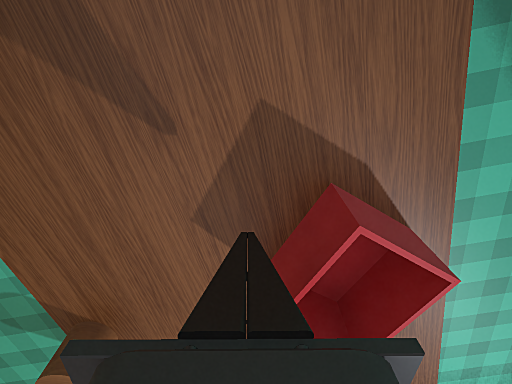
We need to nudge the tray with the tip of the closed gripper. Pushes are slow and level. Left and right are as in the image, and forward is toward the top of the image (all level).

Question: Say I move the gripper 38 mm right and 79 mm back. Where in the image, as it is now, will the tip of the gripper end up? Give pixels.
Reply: (302, 325)

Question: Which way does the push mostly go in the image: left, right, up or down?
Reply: down

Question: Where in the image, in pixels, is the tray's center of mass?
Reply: (342, 269)

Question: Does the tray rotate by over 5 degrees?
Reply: Yes

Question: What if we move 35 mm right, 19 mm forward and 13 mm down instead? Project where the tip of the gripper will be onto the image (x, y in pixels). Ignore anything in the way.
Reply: (305, 196)

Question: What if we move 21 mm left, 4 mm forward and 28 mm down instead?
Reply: (216, 208)

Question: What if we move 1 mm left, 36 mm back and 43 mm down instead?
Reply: (246, 241)

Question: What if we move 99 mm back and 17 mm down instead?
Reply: (249, 324)
